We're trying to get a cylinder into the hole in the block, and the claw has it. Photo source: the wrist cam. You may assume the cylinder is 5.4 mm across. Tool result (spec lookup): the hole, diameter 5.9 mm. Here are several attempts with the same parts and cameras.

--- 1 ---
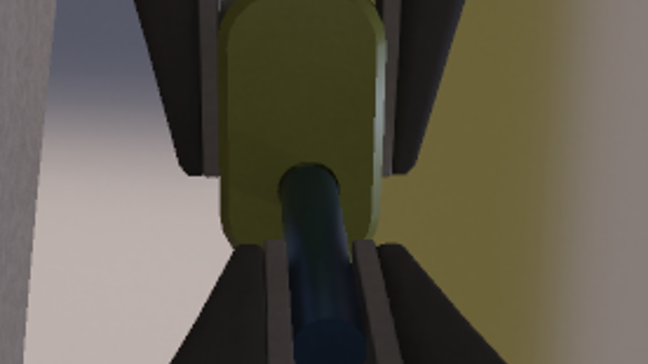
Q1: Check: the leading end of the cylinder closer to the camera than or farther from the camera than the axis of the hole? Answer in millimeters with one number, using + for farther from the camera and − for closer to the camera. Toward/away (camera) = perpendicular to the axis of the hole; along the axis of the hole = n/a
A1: 0.0
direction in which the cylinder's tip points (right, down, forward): [0.05, -0.37, 0.93]

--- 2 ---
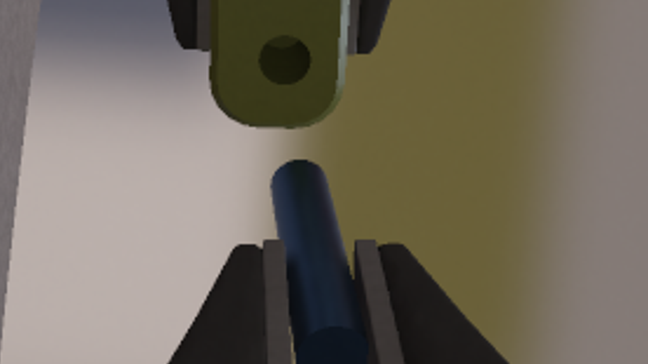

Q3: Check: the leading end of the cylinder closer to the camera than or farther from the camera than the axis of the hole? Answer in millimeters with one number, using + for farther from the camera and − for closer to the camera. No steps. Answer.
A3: 4.0
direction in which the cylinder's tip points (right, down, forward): [0.00, -0.41, 0.91]
